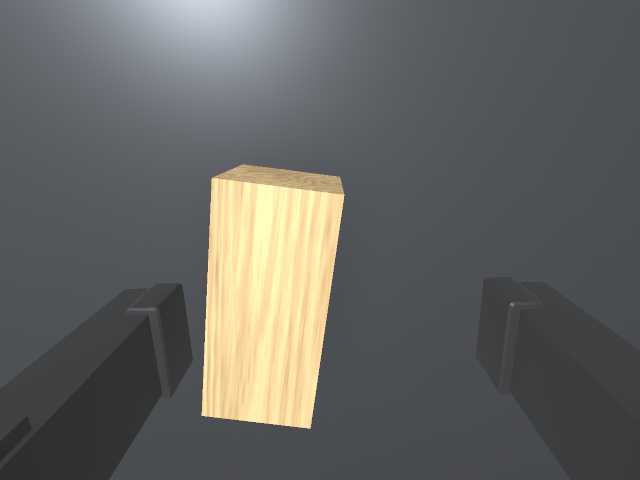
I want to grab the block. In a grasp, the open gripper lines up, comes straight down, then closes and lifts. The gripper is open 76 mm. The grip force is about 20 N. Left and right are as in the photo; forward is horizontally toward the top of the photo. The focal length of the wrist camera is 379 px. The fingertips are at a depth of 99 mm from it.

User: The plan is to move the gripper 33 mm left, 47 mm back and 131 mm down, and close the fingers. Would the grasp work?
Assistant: Yes.

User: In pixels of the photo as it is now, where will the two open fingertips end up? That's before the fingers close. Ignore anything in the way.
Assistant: (217, 286) and (337, 284)

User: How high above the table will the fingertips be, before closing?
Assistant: 29 mm

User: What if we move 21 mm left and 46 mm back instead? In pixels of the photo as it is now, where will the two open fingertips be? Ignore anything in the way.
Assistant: (134, 459) and (388, 457)

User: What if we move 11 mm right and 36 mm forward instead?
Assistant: (221, 186) and (547, 178)

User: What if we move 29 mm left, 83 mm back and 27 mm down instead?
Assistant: (160, 476) and (352, 476)

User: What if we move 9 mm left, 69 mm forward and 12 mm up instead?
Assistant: (78, 17) and (499, 2)

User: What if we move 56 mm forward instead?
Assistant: (163, 97) and (509, 86)

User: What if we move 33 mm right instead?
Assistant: (311, 323) and (606, 319)
